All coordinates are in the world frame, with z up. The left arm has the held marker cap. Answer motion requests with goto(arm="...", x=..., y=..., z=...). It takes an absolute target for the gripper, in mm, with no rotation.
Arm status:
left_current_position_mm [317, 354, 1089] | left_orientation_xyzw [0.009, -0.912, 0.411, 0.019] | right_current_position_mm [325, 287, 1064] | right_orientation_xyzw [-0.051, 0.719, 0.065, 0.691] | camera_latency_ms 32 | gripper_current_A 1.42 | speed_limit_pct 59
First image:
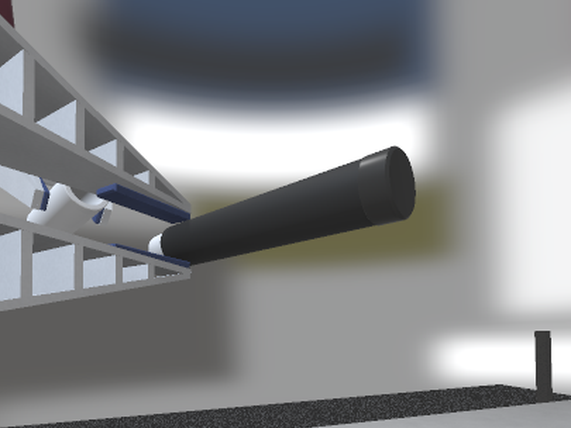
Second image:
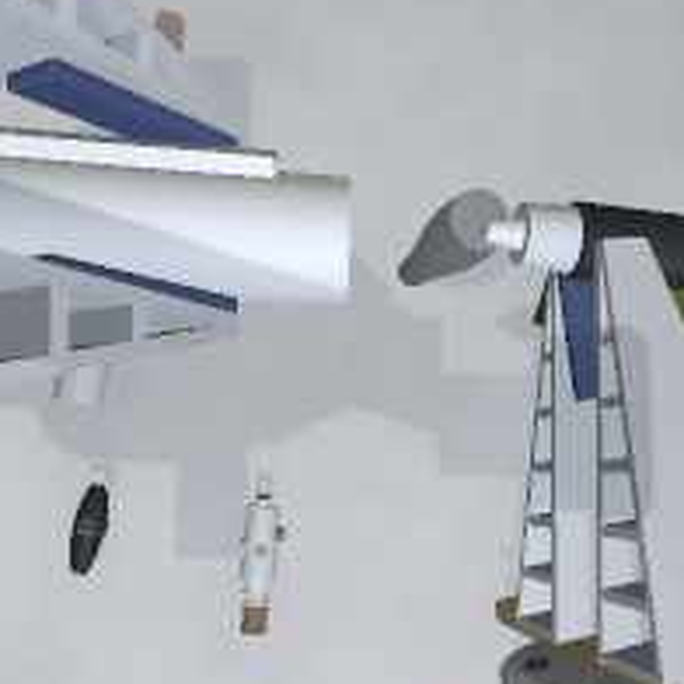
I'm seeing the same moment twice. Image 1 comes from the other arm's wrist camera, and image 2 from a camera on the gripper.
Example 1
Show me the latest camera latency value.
32 ms
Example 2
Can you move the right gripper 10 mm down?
goto(arm="right", x=325, y=287, z=1054)
